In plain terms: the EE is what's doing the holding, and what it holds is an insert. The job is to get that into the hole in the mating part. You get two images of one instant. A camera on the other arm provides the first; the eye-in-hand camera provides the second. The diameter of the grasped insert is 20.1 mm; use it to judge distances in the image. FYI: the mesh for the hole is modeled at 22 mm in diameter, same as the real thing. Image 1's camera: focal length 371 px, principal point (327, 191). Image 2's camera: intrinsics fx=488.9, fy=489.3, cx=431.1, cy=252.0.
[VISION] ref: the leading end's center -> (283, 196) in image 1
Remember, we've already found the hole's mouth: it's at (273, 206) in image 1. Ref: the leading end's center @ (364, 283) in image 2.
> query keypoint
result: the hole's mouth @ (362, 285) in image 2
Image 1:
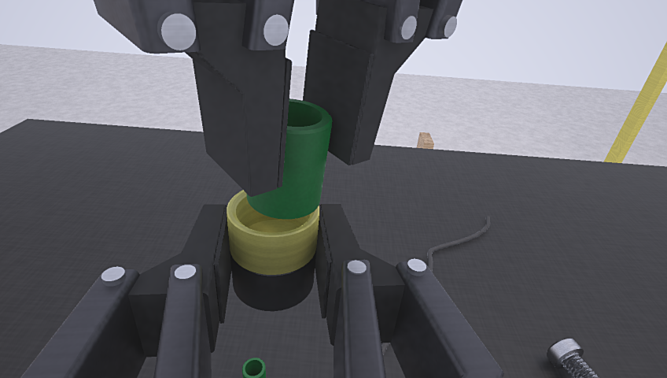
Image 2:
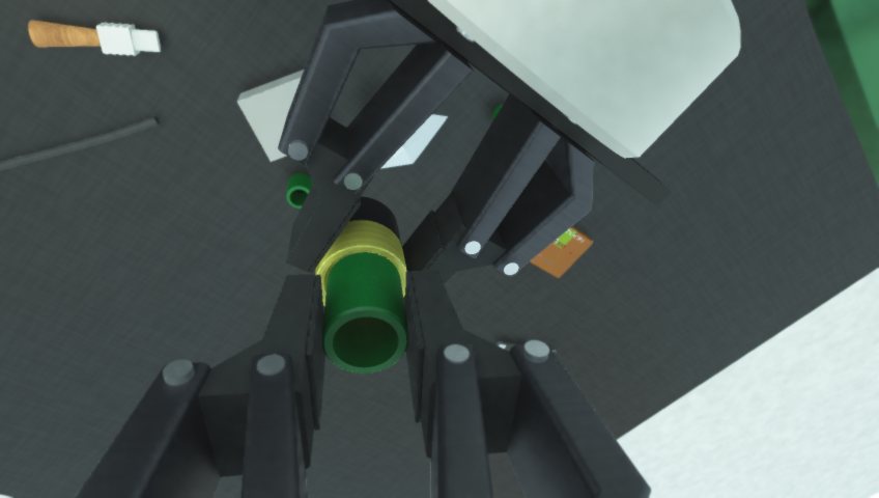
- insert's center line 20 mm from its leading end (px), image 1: (289, 129)
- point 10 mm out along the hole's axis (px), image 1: (273, 177)
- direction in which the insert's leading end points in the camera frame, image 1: [-0.14, 0.82, 0.56]
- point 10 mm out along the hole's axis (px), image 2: (364, 307)
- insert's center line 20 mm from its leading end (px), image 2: (365, 330)
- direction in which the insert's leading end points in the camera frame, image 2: [-0.13, -0.50, 0.85]
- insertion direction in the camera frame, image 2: [-0.16, -0.55, 0.82]
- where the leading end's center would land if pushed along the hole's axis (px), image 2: (363, 269)
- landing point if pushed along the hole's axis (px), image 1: (283, 216)
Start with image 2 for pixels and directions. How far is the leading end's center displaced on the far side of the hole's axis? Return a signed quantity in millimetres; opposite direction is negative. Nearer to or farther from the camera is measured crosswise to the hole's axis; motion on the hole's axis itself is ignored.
-6
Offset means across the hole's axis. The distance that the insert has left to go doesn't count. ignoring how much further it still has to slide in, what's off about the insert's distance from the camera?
it's too close
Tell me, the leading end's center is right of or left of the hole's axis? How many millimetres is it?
right, 1 mm
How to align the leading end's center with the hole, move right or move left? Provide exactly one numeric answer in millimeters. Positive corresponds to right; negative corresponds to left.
-1
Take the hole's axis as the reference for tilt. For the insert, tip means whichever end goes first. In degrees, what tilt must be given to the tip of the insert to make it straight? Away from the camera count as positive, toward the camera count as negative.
-3°
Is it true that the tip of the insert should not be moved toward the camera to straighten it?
No
